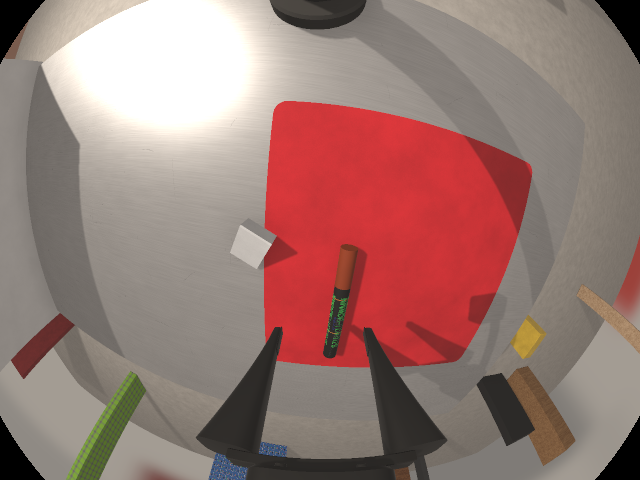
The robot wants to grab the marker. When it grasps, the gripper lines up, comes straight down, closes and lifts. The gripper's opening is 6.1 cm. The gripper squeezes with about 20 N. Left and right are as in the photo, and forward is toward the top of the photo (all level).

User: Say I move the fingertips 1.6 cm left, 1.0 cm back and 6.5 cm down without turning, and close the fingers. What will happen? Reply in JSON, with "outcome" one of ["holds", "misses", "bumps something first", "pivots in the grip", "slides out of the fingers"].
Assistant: {"outcome": "bumps something first"}

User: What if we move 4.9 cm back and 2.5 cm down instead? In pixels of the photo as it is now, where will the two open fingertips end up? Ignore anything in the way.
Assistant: (291, 348) and (354, 349)

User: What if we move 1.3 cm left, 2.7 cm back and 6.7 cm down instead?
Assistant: (282, 305) and (339, 306)

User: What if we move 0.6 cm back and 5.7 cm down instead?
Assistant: (292, 294) and (354, 295)

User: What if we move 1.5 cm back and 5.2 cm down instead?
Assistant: (292, 305) and (354, 305)

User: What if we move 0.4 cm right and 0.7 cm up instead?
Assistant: (286, 336) and (369, 336)

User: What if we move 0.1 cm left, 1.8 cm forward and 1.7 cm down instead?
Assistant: (282, 298) and (361, 298)

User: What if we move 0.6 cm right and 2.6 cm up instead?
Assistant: (286, 356) and (377, 355)
